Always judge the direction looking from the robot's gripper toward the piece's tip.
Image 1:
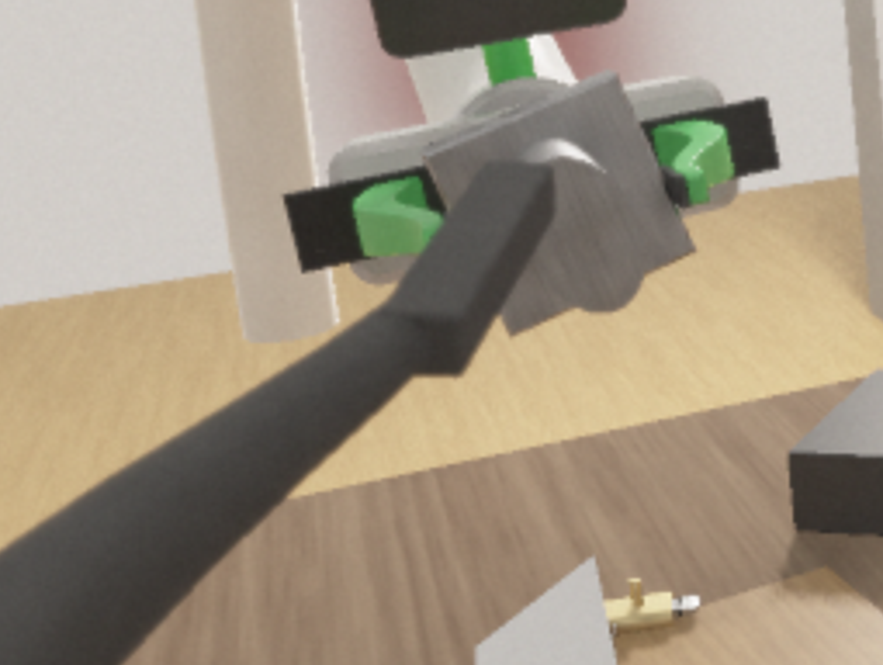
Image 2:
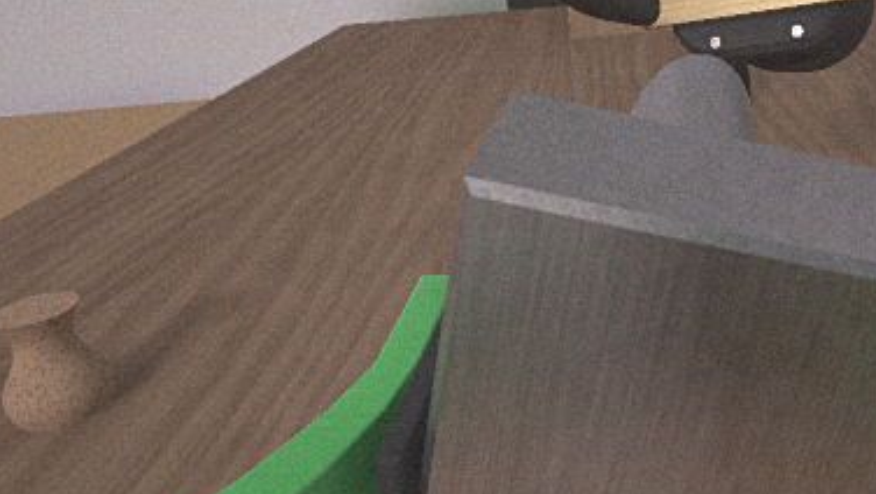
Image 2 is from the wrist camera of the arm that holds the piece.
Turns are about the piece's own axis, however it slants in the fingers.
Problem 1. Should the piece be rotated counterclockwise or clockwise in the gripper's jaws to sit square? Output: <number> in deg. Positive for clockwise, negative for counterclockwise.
-12
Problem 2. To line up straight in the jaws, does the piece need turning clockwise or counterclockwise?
Counterclockwise
